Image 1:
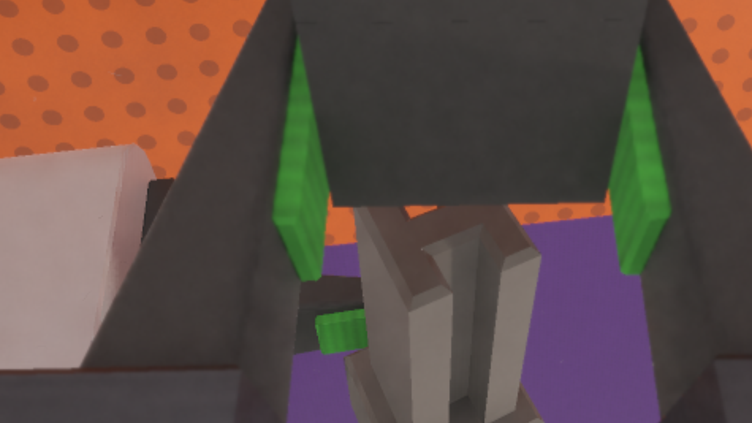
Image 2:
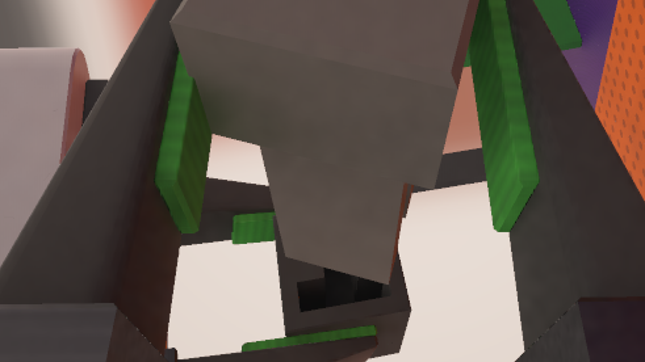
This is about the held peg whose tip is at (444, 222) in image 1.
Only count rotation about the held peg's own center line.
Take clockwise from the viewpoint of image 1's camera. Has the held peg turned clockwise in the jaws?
No
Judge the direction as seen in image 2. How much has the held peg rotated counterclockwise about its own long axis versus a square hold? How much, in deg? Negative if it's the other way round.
-16
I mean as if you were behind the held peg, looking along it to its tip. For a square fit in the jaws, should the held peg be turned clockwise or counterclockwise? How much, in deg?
Counterclockwise, 16 degrees
